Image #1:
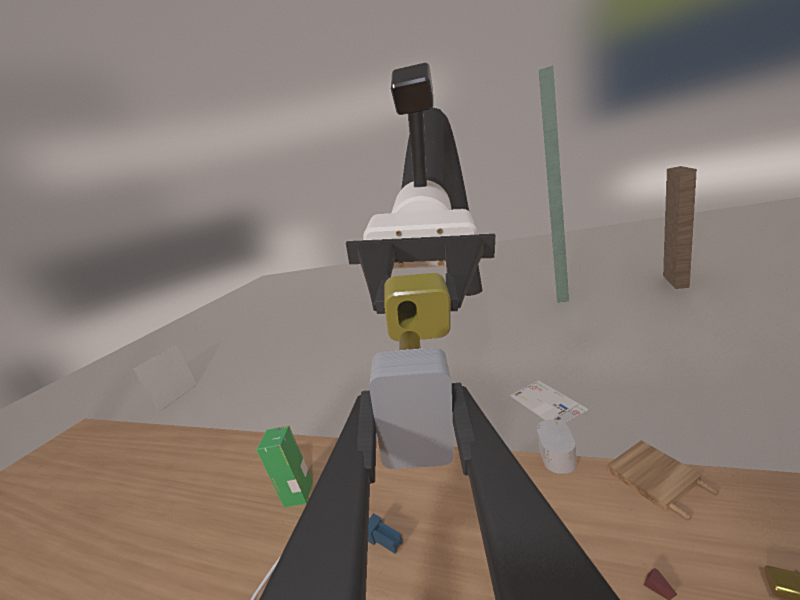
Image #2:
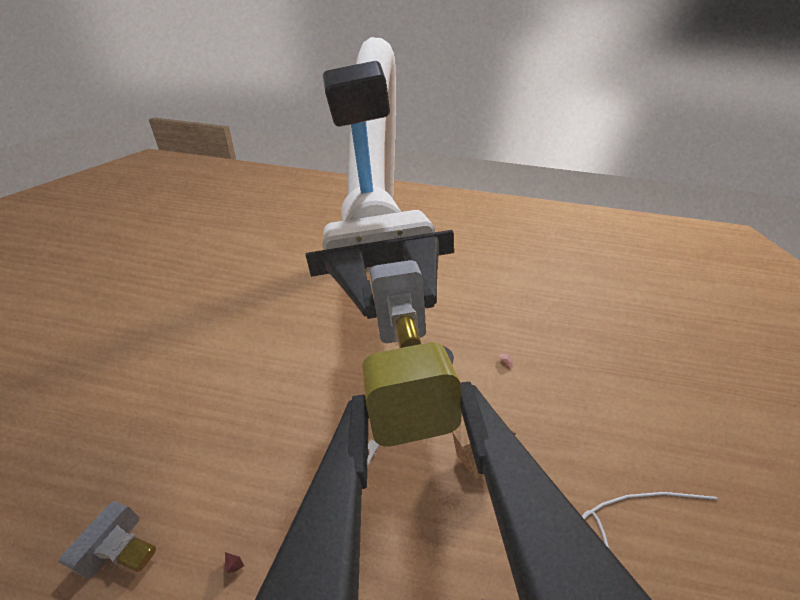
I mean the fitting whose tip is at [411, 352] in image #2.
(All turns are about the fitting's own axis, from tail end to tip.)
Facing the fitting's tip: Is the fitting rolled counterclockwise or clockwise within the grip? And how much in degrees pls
0 degrees
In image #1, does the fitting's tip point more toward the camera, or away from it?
away
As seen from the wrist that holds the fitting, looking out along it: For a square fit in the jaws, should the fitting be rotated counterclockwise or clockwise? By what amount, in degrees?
0 degrees
